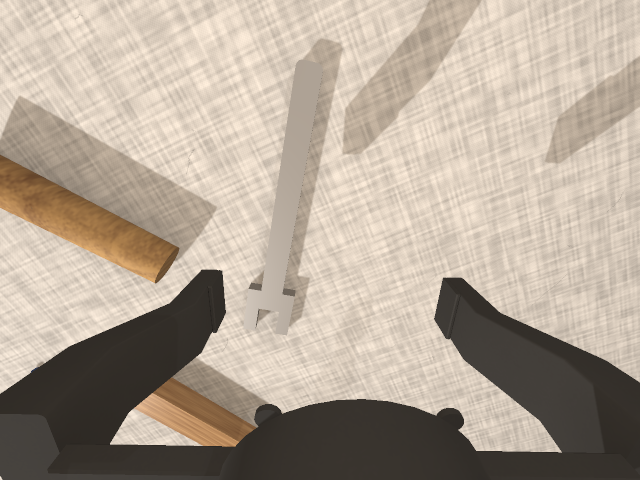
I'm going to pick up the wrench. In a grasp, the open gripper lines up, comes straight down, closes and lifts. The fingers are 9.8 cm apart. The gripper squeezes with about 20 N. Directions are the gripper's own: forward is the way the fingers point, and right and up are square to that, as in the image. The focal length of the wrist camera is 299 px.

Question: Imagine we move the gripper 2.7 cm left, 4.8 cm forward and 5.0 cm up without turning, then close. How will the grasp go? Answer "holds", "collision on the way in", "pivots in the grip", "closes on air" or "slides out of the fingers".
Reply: holds

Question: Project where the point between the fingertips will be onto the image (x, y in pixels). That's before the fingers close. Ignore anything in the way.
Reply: (283, 166)

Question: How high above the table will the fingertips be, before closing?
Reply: 0.5 cm

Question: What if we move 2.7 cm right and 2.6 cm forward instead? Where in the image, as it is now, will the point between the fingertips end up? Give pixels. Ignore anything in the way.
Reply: (380, 271)

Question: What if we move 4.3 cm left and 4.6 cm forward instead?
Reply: (256, 252)

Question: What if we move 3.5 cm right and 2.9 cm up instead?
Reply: (417, 239)

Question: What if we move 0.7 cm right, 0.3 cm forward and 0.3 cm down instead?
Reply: (346, 297)

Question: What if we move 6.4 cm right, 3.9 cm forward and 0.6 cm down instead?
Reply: (435, 272)
